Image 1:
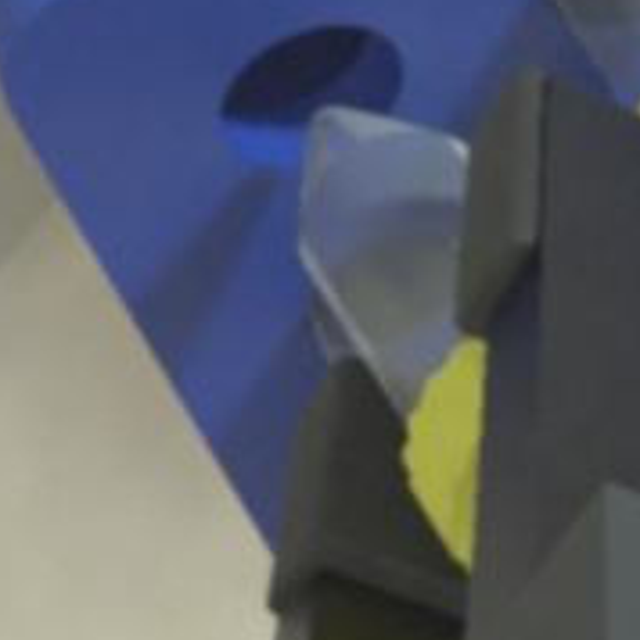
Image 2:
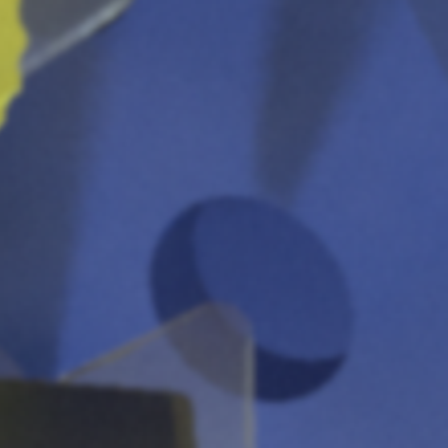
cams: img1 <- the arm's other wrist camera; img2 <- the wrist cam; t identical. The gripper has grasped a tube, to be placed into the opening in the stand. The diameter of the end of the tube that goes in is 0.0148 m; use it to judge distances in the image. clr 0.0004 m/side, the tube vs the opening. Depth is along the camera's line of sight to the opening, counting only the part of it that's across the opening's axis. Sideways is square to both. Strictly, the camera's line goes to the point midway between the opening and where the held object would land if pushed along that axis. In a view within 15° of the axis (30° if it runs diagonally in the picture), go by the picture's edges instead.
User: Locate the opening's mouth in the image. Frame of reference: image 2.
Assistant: x=249, y=301

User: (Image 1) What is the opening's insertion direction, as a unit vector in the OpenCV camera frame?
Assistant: [-0.43, -0.69, 0.58]

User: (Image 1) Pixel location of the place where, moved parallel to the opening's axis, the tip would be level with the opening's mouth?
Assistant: x=314, y=97

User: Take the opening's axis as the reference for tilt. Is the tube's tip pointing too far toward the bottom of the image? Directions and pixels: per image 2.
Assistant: No

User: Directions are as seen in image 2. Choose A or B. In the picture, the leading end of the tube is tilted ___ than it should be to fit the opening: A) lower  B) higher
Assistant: B

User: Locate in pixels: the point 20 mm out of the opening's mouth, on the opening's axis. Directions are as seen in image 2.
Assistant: x=109, y=434

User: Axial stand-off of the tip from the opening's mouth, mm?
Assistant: 3.4 mm

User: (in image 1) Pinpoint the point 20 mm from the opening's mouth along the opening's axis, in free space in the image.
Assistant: x=407, y=280

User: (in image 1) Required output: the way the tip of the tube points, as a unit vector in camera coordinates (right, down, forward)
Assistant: [-0.45, -0.51, 0.73]

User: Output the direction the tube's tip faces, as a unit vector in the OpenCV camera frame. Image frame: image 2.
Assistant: [0.41, -0.66, 0.63]

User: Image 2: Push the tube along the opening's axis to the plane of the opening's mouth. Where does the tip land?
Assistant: x=247, y=302

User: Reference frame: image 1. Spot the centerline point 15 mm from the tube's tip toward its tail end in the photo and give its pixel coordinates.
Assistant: x=402, y=228

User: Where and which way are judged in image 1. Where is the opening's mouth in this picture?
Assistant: x=313, y=98

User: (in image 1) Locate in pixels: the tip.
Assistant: x=329, y=126

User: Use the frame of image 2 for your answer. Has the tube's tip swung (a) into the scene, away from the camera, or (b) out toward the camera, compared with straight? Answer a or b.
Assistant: b

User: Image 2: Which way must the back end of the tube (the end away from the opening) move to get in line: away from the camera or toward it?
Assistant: Toward it

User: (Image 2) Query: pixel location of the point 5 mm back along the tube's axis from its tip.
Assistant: x=197, y=370

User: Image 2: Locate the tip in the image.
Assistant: x=225, y=323
